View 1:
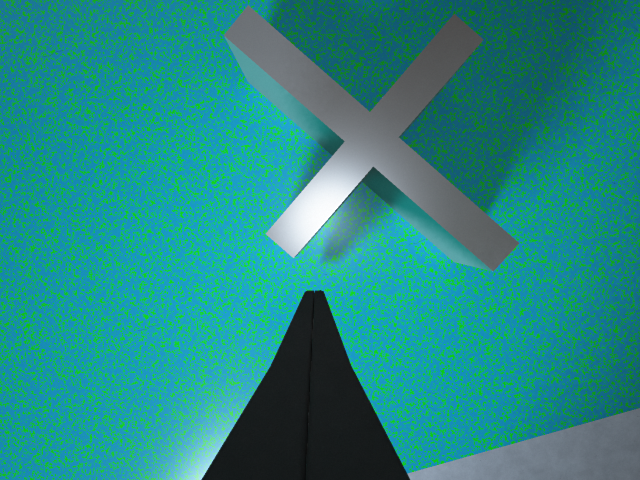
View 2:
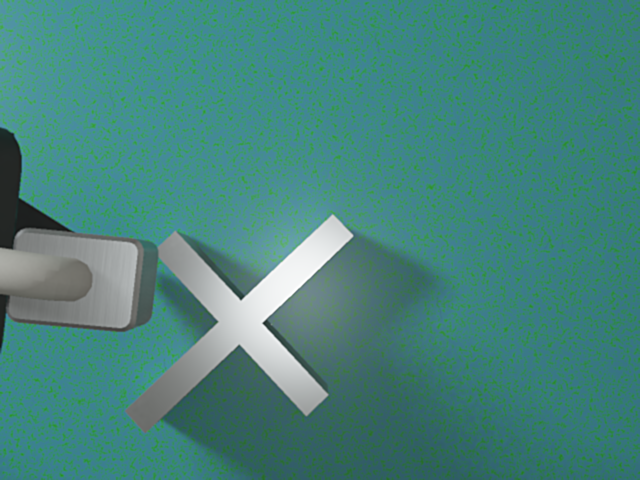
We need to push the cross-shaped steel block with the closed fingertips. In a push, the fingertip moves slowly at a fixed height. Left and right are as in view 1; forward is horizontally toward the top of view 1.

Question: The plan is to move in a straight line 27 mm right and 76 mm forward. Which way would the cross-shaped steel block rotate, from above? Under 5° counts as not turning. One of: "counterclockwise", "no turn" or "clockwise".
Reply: no turn

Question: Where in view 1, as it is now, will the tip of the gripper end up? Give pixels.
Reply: (368, 141)

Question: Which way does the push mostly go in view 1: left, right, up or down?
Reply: up

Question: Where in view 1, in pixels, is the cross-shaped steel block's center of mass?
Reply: (365, 151)

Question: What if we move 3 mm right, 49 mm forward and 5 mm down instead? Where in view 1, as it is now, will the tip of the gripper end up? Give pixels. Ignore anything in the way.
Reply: (319, 198)
